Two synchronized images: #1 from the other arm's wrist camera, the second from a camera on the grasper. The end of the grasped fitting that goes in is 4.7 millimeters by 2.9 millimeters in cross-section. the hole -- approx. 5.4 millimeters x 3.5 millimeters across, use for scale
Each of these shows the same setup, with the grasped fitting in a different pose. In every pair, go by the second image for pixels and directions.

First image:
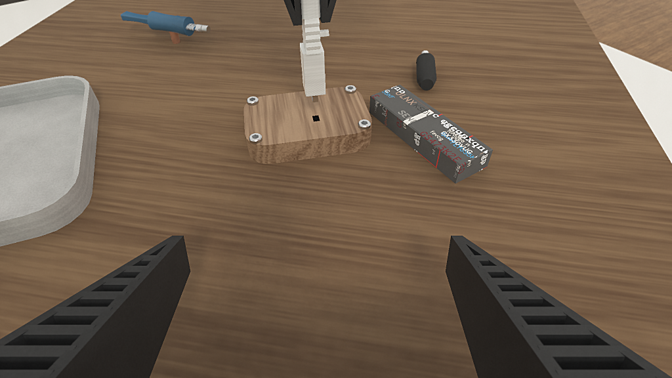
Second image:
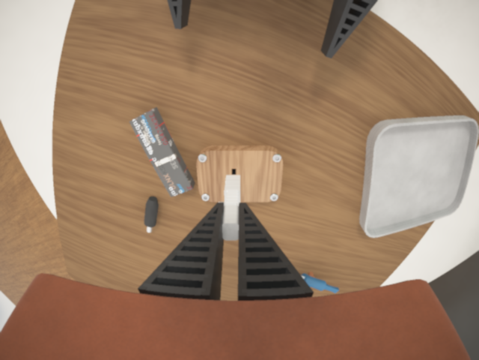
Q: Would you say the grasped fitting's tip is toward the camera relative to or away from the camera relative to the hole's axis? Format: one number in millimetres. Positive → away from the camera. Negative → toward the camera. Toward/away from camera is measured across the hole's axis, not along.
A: 0.0

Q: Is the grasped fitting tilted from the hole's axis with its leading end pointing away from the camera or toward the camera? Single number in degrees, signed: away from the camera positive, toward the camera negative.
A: 0
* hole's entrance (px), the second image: (233, 171)
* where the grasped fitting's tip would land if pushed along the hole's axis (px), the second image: (233, 171)
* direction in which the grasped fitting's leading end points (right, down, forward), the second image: [0.00, -0.45, 0.89]

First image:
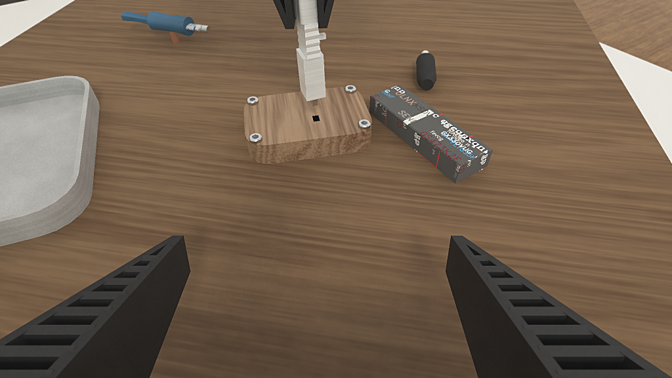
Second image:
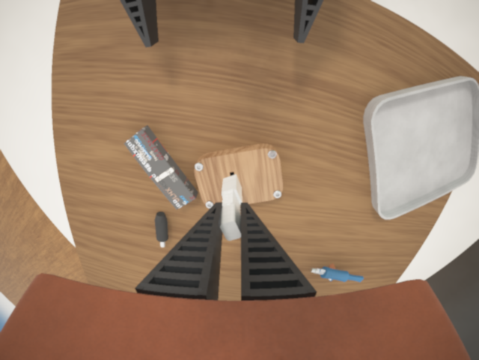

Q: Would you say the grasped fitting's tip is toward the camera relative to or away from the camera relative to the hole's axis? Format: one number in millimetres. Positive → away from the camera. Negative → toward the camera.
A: -1.2

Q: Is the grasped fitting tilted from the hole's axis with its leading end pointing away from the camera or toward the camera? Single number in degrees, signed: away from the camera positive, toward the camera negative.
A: 0
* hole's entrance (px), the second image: (232, 175)
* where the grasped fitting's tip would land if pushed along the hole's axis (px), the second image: (233, 173)
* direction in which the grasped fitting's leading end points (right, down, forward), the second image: [-0.01, -0.43, 0.90]

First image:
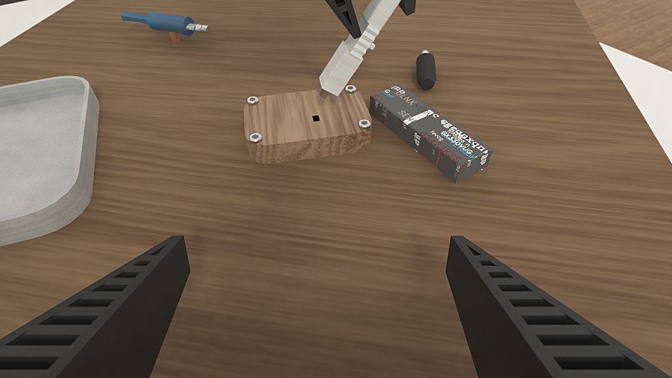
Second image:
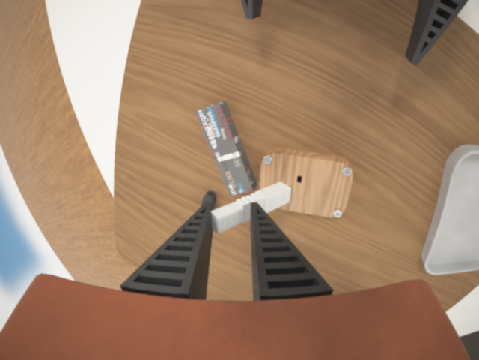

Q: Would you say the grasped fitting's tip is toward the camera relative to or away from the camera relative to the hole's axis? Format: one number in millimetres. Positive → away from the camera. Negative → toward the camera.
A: 3.3

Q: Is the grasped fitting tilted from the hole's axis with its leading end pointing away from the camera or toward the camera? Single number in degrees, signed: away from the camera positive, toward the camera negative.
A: -5
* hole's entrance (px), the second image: (299, 179)
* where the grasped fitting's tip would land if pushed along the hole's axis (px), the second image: (293, 181)
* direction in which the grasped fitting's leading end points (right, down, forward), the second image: [0.80, -0.27, 0.53]

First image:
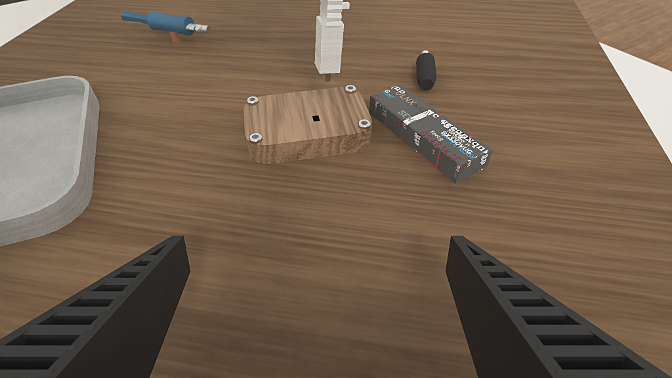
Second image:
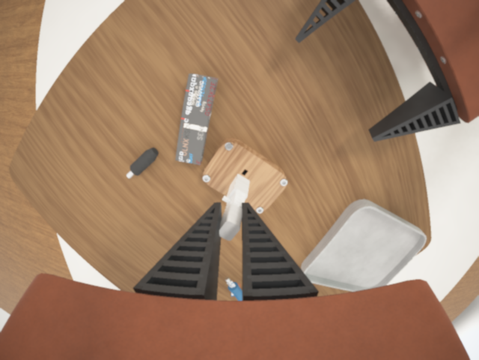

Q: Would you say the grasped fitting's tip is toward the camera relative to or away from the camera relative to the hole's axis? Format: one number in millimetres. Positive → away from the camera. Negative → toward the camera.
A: -5.8

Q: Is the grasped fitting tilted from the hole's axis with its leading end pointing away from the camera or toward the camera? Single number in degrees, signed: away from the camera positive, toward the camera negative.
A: 1
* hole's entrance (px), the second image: (244, 172)
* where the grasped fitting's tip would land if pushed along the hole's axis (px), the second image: (240, 166)
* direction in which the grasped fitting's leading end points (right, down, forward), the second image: [0.10, -0.43, 0.90]

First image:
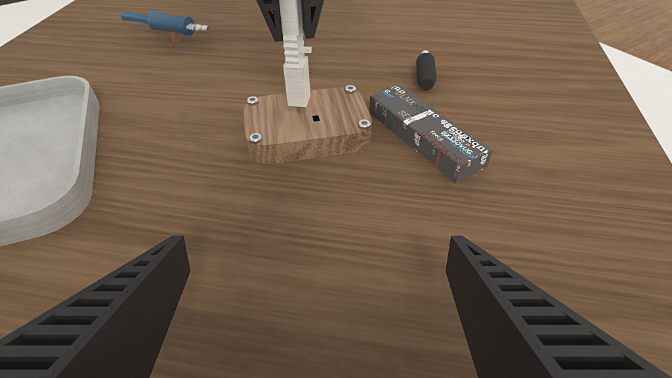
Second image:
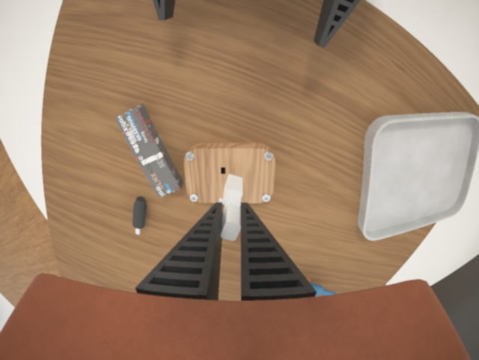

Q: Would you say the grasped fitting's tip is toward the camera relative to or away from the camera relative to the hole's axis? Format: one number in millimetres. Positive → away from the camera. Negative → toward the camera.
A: 4.5

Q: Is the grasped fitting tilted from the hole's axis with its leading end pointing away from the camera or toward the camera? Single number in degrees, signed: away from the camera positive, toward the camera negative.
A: 0
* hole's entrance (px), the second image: (223, 170)
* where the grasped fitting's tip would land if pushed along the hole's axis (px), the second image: (233, 177)
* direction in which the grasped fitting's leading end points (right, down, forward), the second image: [0.00, -0.44, 0.90]

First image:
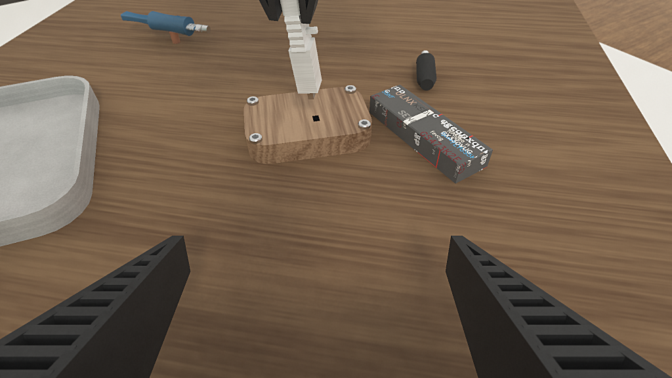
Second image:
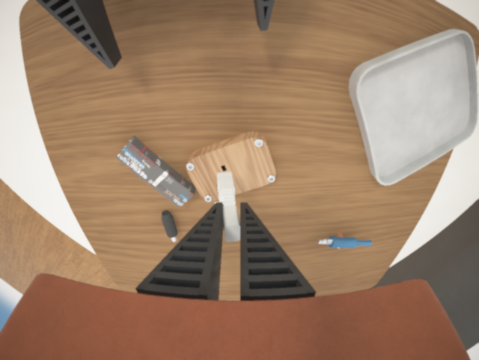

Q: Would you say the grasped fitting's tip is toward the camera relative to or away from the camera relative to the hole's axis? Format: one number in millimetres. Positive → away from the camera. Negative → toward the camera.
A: -4.1

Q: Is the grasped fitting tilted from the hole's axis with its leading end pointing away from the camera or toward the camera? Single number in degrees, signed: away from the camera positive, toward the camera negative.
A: 4
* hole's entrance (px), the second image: (223, 168)
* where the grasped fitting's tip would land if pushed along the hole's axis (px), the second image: (224, 163)
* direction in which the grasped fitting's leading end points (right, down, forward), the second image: [-0.14, -0.51, 0.85]
